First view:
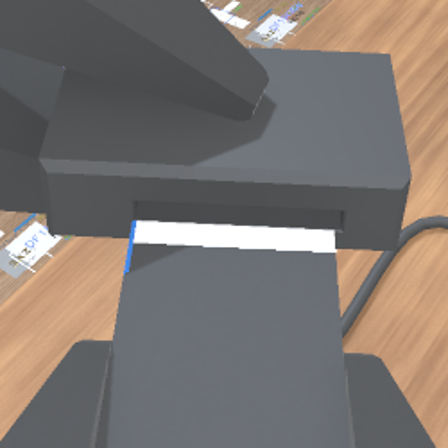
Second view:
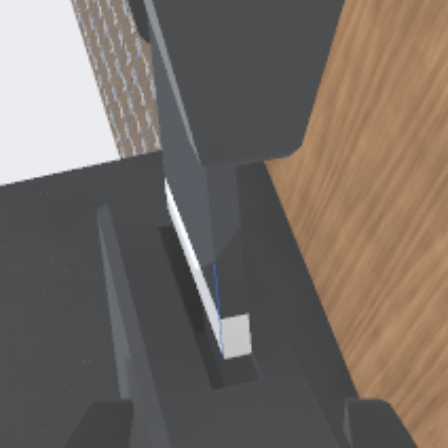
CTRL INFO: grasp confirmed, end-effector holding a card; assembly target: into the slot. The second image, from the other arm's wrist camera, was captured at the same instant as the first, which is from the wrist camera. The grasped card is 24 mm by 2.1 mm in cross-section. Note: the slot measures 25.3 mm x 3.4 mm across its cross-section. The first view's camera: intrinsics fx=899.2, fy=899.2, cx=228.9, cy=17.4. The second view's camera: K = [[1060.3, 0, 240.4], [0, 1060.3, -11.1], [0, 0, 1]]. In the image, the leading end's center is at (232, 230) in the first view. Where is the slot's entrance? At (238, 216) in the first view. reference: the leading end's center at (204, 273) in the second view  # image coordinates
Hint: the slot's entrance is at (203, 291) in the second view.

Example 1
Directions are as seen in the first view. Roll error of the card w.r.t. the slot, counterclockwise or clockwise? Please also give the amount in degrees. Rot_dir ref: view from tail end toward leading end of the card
0°

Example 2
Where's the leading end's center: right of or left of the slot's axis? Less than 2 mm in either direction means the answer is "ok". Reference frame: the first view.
ok

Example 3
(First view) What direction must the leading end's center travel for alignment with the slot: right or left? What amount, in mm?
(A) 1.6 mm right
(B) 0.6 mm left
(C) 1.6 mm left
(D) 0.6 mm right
D

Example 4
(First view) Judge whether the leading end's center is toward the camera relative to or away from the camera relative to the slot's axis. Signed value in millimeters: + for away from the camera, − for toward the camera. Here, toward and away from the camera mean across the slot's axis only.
0.2

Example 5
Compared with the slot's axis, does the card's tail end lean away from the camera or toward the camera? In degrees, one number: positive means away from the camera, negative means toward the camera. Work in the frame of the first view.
0

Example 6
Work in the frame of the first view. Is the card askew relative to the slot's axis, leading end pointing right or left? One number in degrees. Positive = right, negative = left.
0

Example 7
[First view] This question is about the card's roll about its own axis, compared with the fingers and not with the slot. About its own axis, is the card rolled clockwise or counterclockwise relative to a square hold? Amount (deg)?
0°
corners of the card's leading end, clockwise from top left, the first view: (132, 219), (334, 229), (332, 241), (133, 231)
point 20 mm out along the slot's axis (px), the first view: (233, 363)
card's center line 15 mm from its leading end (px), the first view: (227, 338)
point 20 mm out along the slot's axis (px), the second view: (181, 72)
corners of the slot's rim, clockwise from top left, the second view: (159, 224), (194, 218), (260, 377), (215, 387)
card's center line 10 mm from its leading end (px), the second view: (194, 166)
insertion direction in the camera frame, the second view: [0.08, 0.95, 0.29]
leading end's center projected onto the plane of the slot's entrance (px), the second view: (206, 294)
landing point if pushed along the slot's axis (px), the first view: (233, 217)
